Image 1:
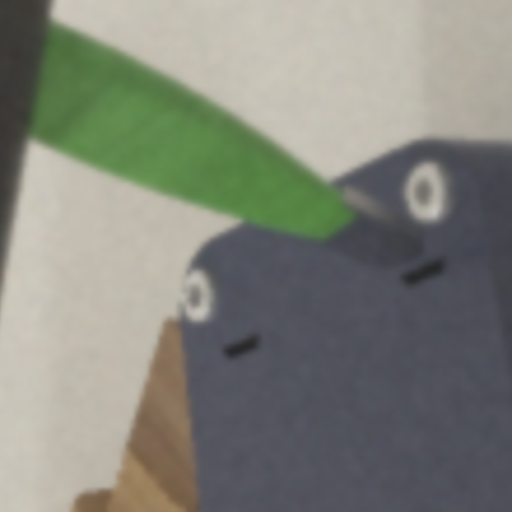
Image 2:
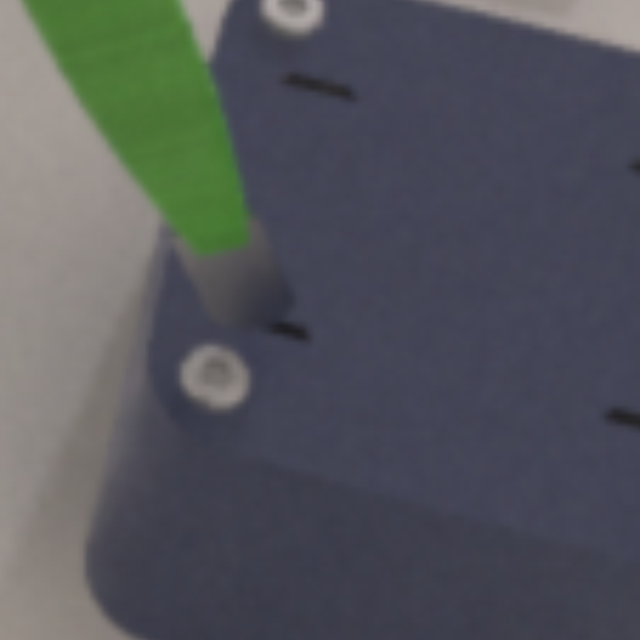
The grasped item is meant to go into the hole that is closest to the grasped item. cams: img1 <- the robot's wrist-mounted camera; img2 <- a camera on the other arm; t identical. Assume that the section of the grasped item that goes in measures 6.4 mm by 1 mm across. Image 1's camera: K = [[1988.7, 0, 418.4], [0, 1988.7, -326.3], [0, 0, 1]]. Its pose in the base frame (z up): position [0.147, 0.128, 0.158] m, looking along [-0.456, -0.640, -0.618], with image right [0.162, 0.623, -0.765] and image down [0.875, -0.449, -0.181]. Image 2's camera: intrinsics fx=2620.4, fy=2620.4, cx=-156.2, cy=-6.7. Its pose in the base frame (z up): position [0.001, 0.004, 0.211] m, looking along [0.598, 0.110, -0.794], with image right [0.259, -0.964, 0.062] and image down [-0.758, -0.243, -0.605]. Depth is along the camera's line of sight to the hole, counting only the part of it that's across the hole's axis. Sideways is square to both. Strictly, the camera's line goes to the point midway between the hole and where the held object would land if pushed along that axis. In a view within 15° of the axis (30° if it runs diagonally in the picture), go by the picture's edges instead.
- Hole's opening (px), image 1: (423, 273)
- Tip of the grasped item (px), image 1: (412, 257)
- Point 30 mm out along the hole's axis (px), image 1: (143, 274)
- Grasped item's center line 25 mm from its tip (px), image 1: (262, 185)
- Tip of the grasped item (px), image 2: (263, 324)
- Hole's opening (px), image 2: (271, 325)
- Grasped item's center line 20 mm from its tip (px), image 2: (200, 198)
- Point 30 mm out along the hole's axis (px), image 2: (355, 104)
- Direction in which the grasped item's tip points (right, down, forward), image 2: [0.34, 0.54, 0.76]
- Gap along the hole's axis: 1.7 mm
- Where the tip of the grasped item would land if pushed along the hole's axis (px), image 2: (259, 335)
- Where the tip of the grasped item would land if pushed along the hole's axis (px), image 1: (426, 257)
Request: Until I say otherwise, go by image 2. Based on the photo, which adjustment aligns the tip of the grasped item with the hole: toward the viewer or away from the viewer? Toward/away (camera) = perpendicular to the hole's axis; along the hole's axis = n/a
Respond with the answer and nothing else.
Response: Away
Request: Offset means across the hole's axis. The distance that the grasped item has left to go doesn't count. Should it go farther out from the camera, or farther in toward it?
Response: Farther out from the camera, 1.3 mm.
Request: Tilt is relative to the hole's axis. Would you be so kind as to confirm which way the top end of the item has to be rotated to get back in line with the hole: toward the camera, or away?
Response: Away
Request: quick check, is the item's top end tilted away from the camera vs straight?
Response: no
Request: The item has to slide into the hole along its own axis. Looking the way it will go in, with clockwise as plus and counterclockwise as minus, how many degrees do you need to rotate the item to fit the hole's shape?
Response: +20°
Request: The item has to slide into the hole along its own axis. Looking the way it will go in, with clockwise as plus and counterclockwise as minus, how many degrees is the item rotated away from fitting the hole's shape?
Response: -20°
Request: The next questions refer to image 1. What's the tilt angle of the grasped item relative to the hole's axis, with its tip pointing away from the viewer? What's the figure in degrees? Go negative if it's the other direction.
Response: +20
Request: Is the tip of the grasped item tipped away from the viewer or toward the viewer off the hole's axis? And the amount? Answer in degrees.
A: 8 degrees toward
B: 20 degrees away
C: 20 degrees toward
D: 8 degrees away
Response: B
